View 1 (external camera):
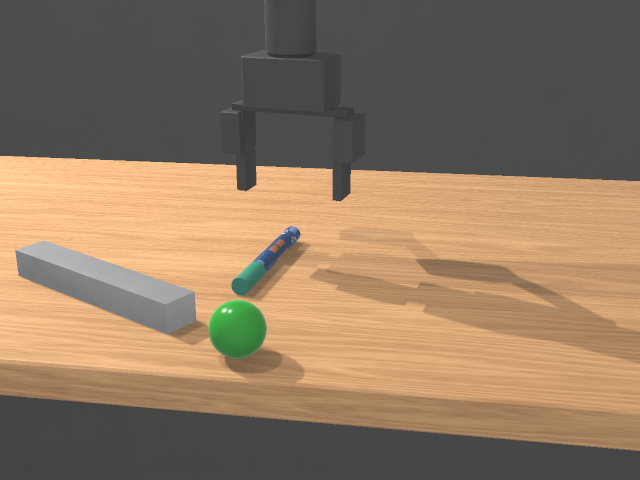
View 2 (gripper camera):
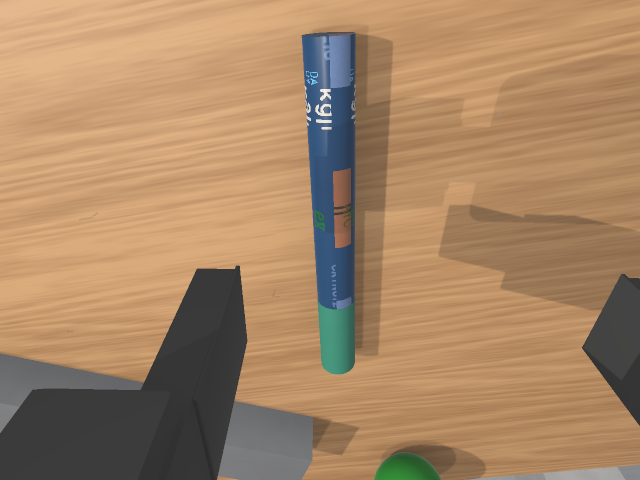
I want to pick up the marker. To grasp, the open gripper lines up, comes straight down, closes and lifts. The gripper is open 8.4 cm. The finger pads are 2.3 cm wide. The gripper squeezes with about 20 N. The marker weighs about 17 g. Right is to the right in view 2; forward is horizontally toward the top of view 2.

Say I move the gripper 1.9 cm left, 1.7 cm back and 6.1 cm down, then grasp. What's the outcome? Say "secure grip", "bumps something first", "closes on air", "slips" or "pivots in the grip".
secure grip

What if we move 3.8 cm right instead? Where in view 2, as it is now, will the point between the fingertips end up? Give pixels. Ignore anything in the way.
[583, 309]

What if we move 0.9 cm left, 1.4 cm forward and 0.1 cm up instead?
[392, 263]

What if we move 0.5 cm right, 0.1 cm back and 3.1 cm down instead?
[414, 243]
